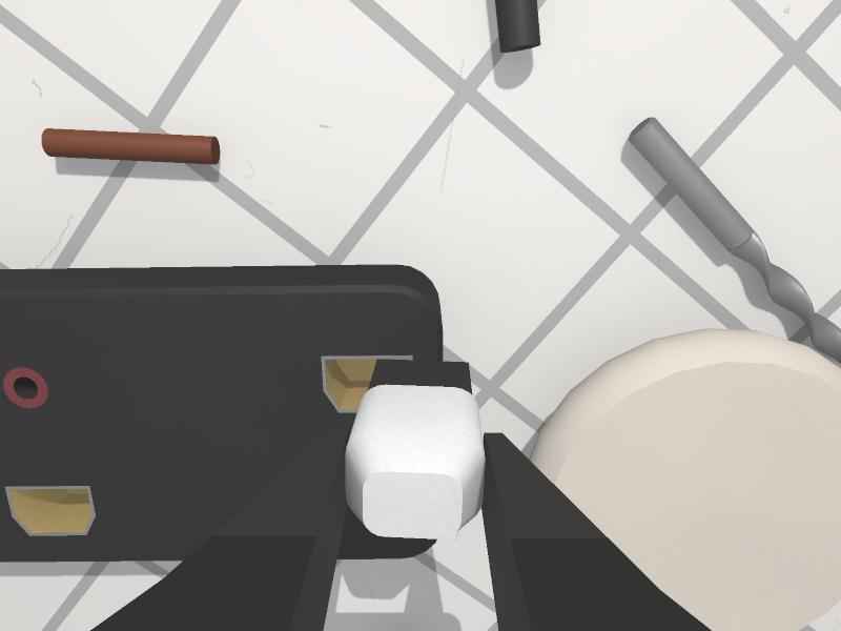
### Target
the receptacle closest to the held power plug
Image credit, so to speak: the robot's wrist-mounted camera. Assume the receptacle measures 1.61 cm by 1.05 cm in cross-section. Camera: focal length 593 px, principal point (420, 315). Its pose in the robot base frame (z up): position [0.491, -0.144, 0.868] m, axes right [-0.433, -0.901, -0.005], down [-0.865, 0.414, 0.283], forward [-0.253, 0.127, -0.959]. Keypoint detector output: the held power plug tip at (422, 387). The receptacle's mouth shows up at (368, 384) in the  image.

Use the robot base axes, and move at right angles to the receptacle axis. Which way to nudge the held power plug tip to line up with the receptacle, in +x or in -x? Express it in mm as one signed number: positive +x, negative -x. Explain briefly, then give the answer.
Move right ≈ -9.9 mm, along [-0.54, -0.84, 0.00]
Move away from the camera ≈ 4.7 mm, along [-0.84, 0.54, 0.00]
x: -9.9 × -0.54 + 4.7 × -0.84 = 1.4 mm
Final answer: 1.4

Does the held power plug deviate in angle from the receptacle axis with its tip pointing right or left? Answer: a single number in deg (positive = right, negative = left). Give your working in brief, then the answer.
Tip at (422, 387)
30 mm back along its center line: (414, 482)
If it were straight, that would be at (421, 481)
The difference has a component of 7.1 px left
At about 7.82 px/mm, that's 7.1 / 7.82 = 0.9 mm
Its rear end leans asin(0.9 / 30) = 2° that way, so its tip points right
Final answer: 2

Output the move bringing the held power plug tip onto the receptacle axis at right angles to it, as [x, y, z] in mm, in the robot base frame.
[1.4, 10.9, 0.0]

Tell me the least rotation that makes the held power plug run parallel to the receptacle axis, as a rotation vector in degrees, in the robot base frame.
[2, 0, 0]

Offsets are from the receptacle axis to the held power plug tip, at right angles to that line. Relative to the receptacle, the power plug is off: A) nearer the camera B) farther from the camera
A

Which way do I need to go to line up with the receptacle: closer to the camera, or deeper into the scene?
Deeper into the scene.

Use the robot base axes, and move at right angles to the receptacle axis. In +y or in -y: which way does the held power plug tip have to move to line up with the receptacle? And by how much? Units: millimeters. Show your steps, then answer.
Move right ≈ -9.9 mm, along [-0.54, -0.84, 0.00]
Move away from the camera ≈ 4.7 mm, along [-0.84, 0.54, 0.00]
y: -9.9 × -0.84 + 4.7 × 0.54 = 10.9 mm
Final answer: +y, 10.9 mm

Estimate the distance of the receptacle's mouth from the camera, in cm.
11.6 cm

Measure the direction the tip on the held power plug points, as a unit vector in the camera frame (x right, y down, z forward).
[0.04, -0.29, 0.96]

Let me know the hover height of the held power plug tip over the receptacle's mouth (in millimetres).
9.3 mm

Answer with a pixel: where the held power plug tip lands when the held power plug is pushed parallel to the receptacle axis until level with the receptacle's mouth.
(422, 367)
